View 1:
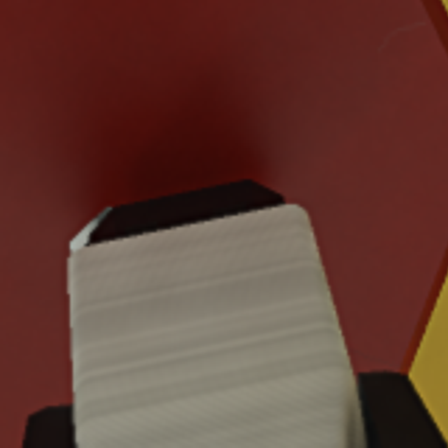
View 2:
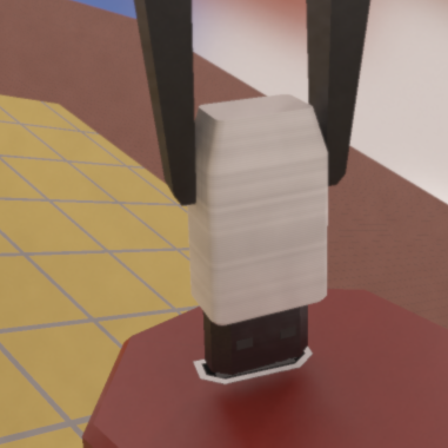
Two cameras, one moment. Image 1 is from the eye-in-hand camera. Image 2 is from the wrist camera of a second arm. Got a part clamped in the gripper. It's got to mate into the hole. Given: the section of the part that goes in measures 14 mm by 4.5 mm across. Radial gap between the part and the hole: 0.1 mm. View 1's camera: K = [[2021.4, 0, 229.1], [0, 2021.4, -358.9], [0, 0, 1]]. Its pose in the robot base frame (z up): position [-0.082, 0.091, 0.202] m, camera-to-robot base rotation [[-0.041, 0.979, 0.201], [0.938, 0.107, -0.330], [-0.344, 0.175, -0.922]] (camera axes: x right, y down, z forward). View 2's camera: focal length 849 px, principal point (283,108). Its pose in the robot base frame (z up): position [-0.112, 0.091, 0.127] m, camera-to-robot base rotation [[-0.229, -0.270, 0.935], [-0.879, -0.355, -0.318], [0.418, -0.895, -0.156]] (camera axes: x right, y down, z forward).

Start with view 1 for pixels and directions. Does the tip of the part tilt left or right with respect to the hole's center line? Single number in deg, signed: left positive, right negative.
-1
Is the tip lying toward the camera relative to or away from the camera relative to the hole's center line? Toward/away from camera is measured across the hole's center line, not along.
toward
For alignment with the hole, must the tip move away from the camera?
yes
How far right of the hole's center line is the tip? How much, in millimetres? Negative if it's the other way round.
0.6
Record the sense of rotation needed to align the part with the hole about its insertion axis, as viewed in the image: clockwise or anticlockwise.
clockwise
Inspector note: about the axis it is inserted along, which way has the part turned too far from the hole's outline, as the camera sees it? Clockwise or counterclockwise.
counterclockwise
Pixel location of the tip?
(186,219)
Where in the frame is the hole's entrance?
(182,241)
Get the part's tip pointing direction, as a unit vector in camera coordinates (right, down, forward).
[-0.10, -0.21, 0.97]
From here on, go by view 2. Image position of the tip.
(260,358)
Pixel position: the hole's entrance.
(255,362)
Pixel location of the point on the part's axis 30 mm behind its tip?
(256,145)
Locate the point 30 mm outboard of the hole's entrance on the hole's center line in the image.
(246,157)
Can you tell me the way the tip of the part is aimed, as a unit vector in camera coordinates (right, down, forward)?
[0.01, 0.96, 0.28]
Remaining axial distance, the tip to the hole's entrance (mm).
2.5 mm
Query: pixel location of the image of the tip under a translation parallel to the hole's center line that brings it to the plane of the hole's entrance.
(260,374)
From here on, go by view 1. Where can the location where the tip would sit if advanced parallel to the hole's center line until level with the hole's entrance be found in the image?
(183,202)
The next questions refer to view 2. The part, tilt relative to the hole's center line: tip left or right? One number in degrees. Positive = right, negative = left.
-1
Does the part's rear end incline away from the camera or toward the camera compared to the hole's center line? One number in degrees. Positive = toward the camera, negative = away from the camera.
0
